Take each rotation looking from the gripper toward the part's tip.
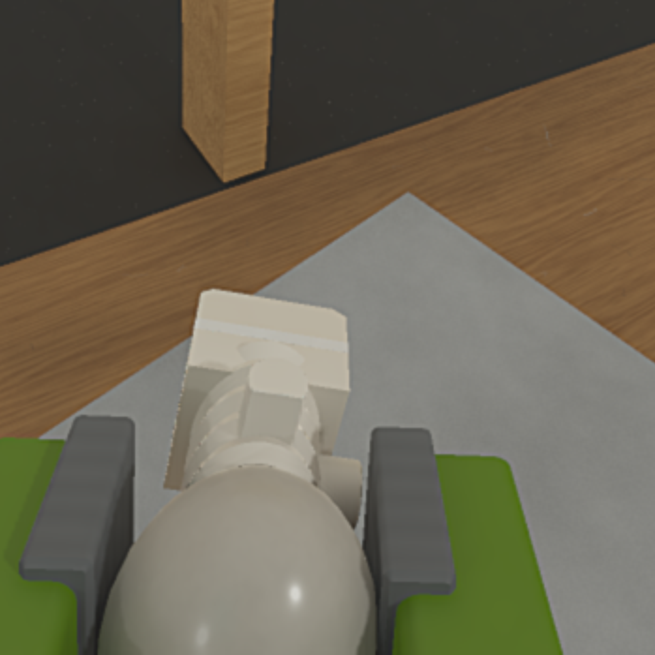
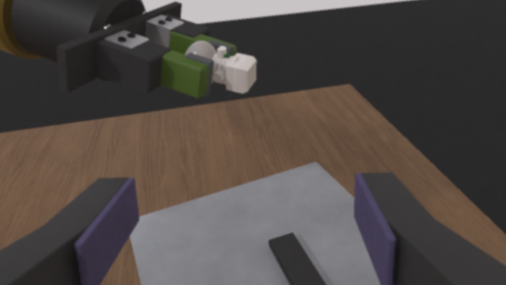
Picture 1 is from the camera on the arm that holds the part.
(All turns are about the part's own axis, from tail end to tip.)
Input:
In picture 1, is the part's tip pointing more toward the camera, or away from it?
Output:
away
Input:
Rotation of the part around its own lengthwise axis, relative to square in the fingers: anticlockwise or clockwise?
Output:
clockwise
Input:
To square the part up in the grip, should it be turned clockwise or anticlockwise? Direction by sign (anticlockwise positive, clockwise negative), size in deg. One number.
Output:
9
